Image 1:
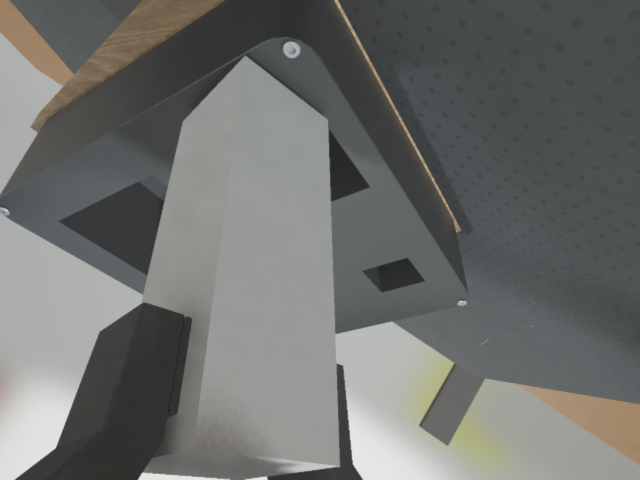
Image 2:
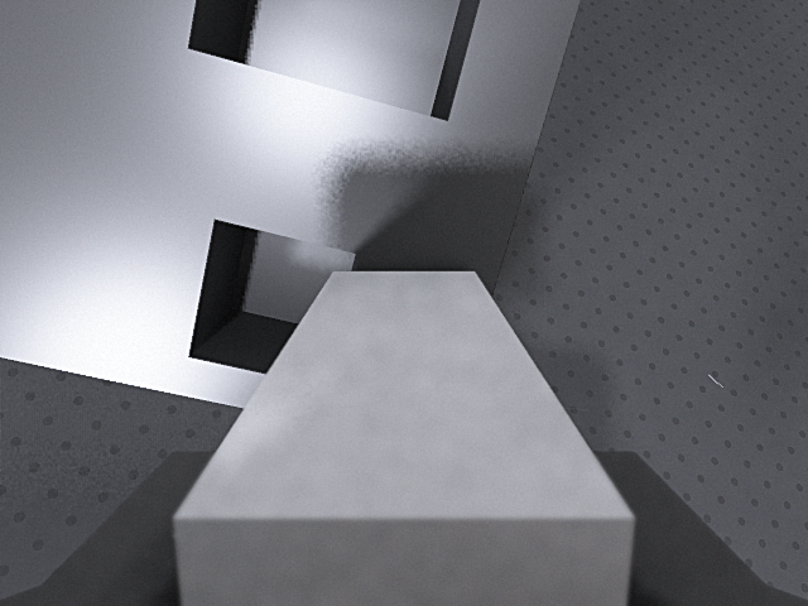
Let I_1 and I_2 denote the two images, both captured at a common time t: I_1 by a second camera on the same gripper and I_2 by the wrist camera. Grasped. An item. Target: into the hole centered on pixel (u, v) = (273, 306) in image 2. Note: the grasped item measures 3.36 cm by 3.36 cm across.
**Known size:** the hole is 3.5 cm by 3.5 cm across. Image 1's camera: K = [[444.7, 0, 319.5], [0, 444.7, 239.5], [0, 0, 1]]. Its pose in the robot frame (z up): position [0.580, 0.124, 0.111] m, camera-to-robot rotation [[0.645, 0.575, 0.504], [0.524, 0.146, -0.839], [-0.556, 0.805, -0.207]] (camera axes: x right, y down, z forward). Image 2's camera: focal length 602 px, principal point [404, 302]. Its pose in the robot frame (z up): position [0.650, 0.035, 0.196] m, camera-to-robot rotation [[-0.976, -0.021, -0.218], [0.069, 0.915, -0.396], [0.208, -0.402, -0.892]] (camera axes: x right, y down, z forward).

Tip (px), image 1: [255, 120]
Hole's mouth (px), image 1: [309, 174]
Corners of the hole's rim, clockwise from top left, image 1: [244, 161], [326, 124], [370, 187], [295, 214]
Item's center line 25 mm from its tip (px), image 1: [249, 178]
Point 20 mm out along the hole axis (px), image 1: [307, 215]
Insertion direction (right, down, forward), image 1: [0.02, -0.80, 0.60]
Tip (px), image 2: [403, 339]
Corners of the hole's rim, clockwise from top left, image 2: [214, 218], [360, 254], [327, 387], [188, 357]
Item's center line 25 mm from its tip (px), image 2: [403, 374]
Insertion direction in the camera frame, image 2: [-0.06, -0.24, 0.97]
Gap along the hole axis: 3.5 mm
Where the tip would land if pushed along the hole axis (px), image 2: [403, 335]
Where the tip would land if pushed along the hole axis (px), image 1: [256, 114]
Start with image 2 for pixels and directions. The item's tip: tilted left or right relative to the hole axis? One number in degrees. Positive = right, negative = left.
4
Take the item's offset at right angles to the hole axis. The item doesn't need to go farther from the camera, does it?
No, it doesn't.
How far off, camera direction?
2.4 mm too far from the camera.
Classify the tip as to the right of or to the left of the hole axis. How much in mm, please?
32.5 mm right
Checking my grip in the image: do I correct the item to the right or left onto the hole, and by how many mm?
Left, 32.5 mm
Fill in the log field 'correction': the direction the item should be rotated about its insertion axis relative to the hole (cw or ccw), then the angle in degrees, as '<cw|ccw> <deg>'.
cw 15
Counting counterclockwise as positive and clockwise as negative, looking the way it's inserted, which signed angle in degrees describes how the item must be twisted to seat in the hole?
-15°
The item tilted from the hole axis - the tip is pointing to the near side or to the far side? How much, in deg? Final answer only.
0°
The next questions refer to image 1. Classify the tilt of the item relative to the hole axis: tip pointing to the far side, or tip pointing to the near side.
Near side
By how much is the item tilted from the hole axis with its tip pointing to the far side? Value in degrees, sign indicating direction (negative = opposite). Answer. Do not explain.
-3
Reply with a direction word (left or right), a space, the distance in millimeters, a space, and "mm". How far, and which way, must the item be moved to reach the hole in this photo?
right 20.7 mm
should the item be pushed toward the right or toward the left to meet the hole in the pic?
toward the right
